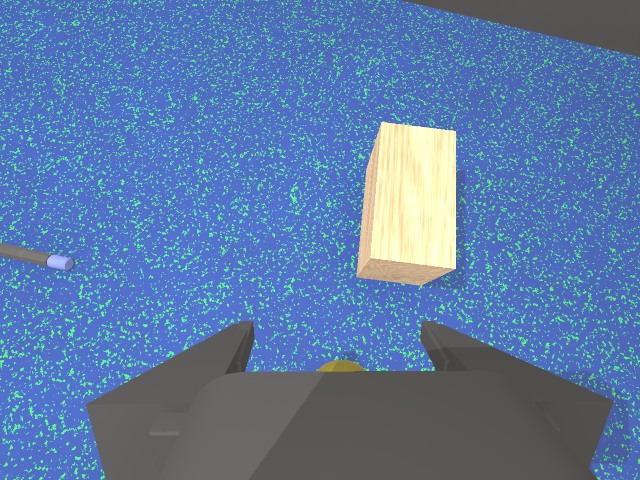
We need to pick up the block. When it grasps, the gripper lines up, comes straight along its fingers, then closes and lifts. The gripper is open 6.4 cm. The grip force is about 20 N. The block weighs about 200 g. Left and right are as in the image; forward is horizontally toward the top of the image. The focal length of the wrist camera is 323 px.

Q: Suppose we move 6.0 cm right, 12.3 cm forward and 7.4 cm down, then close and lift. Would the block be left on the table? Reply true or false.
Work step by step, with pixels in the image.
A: Open fingertips: [365, 154] and [453, 155]
Their height above the table: 5.3 cm
Way in: clear.
The fingers overlap it by 1.7 cm from their tips.
Width at the pads: 5.3 cm
Once gripped, the pads press on it about 5° from head-on.
Weight: about 200 g
Center of mass: [402, 209]
The pads can hold that.
Answer: false
